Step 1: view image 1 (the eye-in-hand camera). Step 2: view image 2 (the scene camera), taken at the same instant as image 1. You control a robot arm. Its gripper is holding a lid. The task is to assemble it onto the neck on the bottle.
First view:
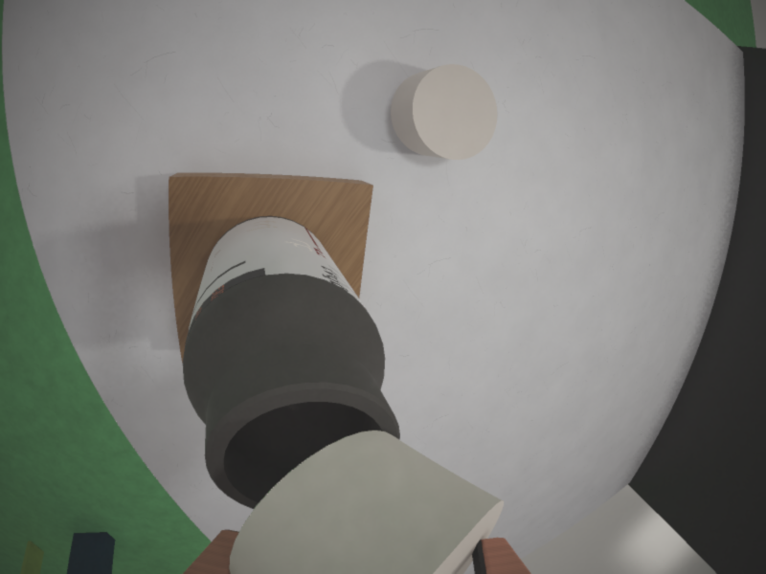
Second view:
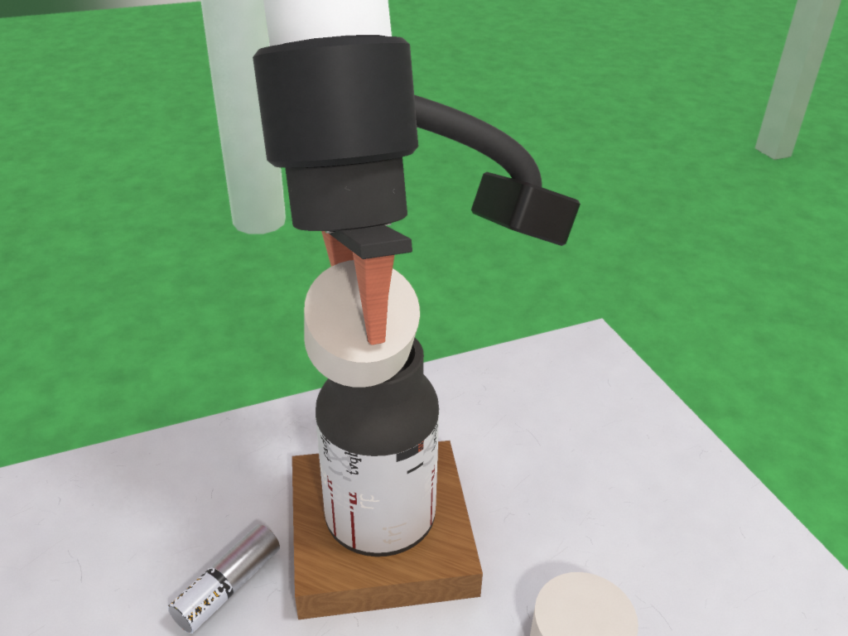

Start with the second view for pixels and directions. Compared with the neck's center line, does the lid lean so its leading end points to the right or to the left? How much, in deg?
5° left
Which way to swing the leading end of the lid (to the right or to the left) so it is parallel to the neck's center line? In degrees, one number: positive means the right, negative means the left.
+5
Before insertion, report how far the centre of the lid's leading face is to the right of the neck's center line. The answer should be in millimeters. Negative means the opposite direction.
-8.8
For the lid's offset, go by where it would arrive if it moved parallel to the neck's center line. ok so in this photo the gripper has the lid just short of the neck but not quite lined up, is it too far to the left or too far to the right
too far to the left
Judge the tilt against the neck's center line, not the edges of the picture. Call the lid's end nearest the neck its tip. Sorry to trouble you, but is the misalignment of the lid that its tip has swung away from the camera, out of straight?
Yes
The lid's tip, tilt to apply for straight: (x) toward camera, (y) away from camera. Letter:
x
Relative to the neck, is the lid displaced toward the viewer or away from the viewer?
Toward the viewer
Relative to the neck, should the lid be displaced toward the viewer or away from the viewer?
Away from the viewer
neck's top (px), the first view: x=307, y=463
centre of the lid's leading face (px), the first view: x=326, y=521
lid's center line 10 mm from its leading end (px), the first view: x=355, y=546
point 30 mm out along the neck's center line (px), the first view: x=339, y=568
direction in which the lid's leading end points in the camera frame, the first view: [-0.74, -0.28, 0.61]
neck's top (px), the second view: x=375, y=352
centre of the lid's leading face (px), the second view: x=358, y=337
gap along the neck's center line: 12.8 mm
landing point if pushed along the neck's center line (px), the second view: x=359, y=356
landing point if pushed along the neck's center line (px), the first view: x=315, y=483
